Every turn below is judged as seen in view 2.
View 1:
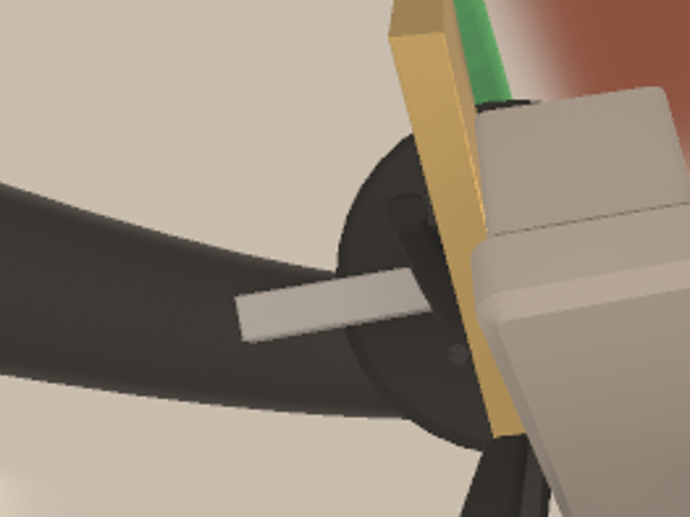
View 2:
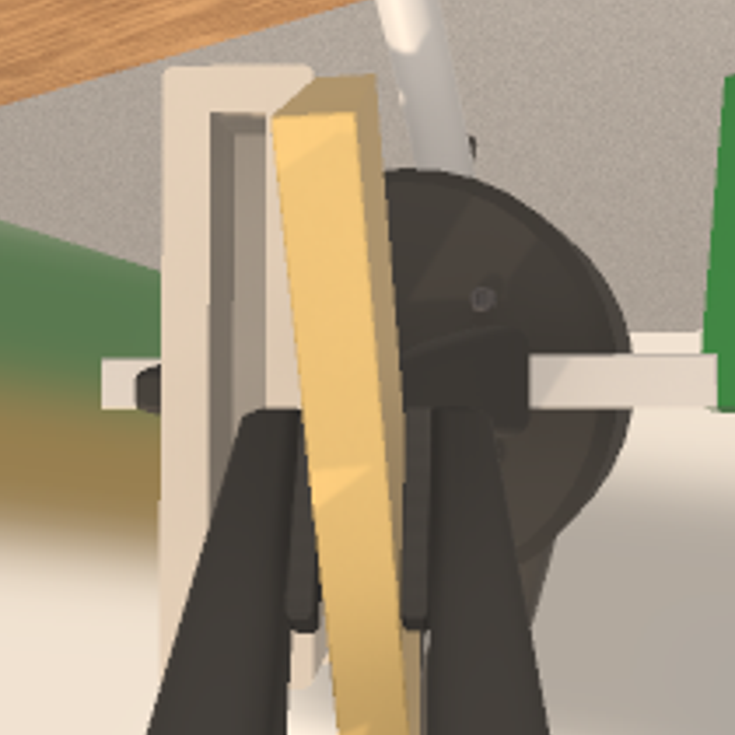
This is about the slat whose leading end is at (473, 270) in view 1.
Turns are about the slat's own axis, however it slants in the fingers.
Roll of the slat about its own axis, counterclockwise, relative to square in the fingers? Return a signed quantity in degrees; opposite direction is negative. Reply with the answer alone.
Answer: 3
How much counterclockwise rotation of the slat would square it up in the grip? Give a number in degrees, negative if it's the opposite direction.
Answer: -3
